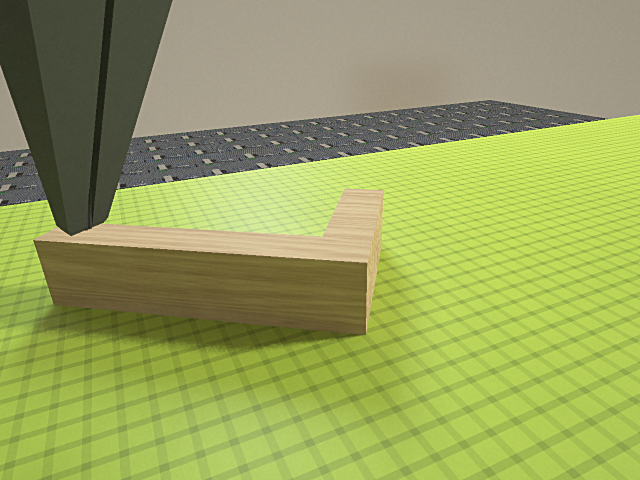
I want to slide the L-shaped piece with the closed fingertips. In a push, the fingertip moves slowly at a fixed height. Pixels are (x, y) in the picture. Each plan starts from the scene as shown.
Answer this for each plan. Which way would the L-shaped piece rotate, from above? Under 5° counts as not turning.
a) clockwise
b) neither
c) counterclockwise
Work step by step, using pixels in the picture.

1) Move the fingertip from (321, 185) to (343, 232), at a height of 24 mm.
Center of mass: (255, 262)
Looking along the push, its line passes 36 mm left of the center of mass.
Pushing on the left turns it clockwise.
Answer: a

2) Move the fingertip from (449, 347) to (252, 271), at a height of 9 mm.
Center of mass: (255, 262)
Looking along the push, its line passes 1 mm right of the center of mass.
That leaves almost no lever to turn it.
Answer: b

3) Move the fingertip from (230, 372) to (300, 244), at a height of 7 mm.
Center of mass: (255, 262)
Looking along the push, its line passes 10 mm right of the center of mass.
Pushing on the right turns it counterclockwise.
Answer: c

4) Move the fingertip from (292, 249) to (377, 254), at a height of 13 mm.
Center of mass: (255, 262)
Looking along the push, its line passes 16 mm left of the center of mass.
Pushing on the left turns it clockwise.
Answer: a

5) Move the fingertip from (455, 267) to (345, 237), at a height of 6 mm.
Center of mass: (255, 262)
Looking along the push, its line passes 55 mm right of the center of mass.
Pushing on the right turns it counterclockwise.
Answer: c

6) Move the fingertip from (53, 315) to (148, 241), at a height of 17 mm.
Center of mass: (255, 262)
Looking along the push, its line passes 50 mm left of the center of mass.
Pushing on the left turns it clockwise.
Answer: a
